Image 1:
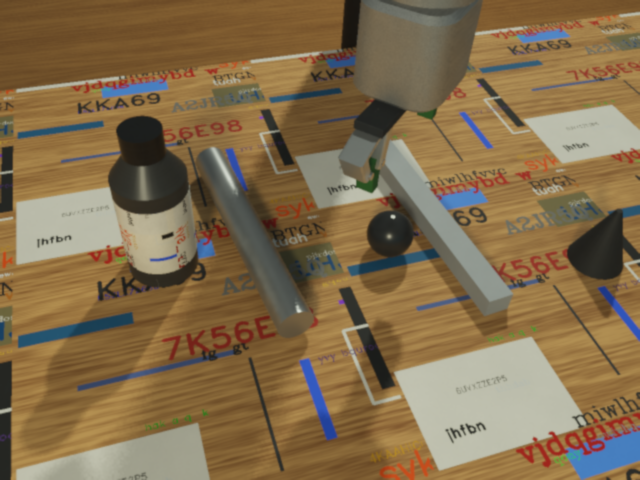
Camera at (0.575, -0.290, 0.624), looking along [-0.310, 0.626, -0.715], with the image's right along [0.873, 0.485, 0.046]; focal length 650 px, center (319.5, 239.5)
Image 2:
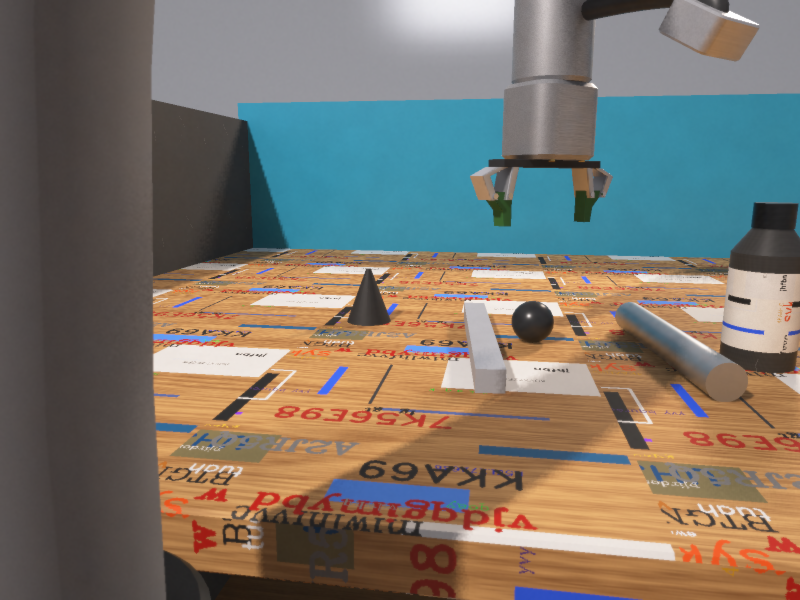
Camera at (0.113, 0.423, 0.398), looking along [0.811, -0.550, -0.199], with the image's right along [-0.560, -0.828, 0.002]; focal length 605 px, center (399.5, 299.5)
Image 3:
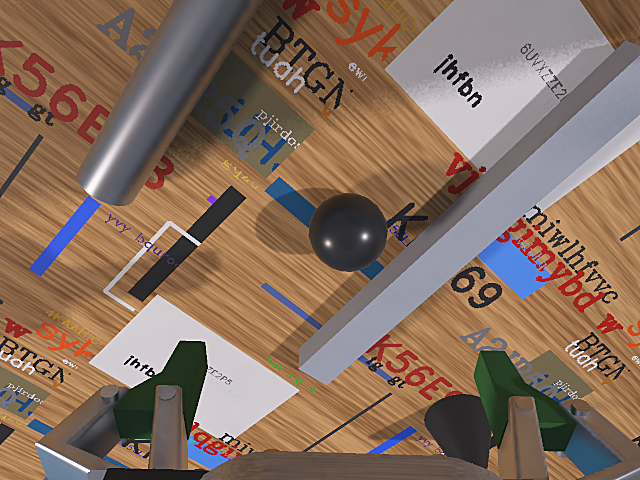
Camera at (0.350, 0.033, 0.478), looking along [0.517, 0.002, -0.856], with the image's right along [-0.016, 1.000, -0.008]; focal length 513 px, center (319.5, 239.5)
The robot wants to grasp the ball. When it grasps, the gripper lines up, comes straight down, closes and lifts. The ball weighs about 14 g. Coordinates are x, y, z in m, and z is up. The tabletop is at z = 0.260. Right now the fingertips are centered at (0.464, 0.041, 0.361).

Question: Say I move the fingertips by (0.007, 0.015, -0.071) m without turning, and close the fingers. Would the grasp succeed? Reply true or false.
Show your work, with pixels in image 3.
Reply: Open fingertips: (274, 252) and (466, 259)
Their height above the table: 0.030 m
Way in: clear.
The fingers overlap it by 0.005 m from their tips.
They meet a corner or a slope.
That's too steep for friction to hold.
Answer: false

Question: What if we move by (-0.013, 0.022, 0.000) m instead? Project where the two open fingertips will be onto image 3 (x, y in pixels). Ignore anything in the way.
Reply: (276, 323) and (557, 332)

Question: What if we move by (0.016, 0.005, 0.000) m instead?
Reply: (225, 390) and (482, 398)

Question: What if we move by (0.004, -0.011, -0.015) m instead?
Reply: (183, 332) and (430, 340)

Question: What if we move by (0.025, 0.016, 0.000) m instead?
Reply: (261, 410) and (510, 418)

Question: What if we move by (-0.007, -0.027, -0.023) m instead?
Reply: (139, 292) and (384, 300)

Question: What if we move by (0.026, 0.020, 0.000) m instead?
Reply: (273, 412) and (522, 420)

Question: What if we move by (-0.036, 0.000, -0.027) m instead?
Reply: (212, 212) and (473, 221)
